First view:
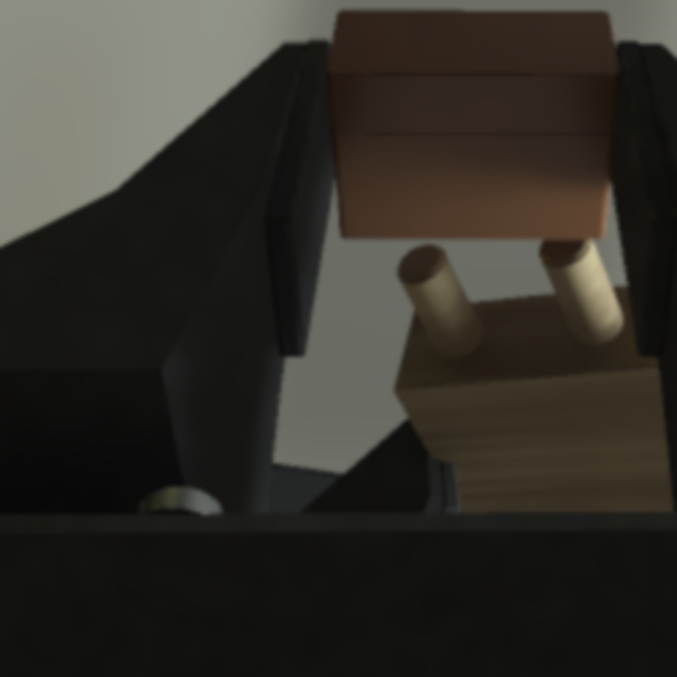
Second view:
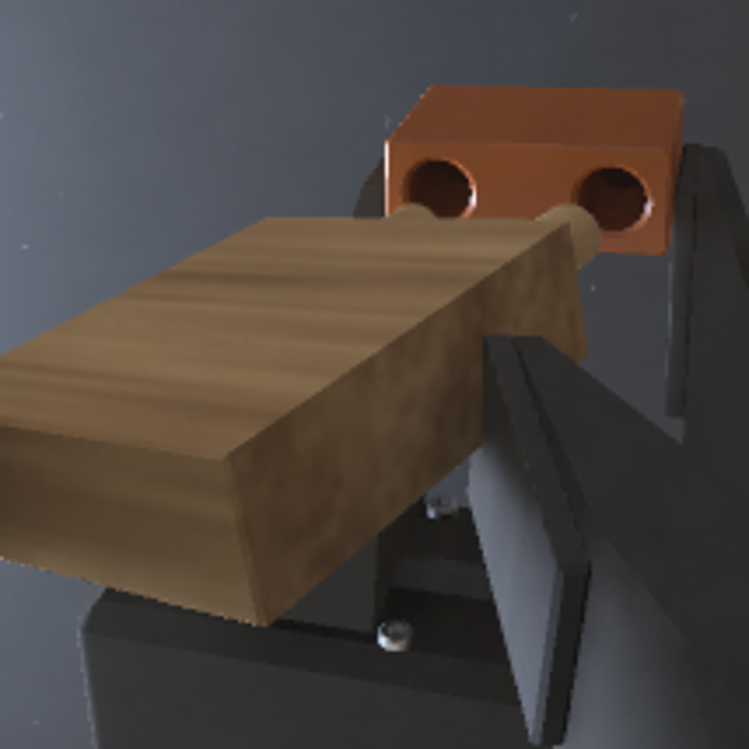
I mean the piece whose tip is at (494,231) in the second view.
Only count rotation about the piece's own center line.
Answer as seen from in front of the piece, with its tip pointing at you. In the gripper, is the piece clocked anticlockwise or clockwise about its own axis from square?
Clockwise
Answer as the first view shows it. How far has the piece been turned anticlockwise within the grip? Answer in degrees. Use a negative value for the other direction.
-14
